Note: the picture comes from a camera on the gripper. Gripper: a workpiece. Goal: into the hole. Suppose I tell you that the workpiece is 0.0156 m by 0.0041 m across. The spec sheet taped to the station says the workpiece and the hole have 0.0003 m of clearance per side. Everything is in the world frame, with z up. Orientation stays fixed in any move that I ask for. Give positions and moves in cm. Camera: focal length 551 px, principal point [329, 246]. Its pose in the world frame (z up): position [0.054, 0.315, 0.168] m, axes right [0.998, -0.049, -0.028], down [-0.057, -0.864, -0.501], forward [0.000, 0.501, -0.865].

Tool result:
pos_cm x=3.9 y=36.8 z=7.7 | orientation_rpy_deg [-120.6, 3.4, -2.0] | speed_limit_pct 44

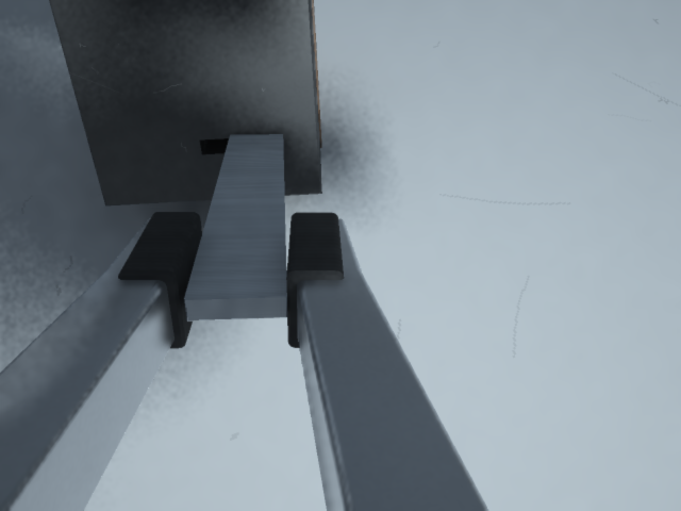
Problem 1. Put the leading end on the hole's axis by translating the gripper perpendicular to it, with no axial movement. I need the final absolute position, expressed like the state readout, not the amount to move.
x=3.0 y=36.7 z=7.6
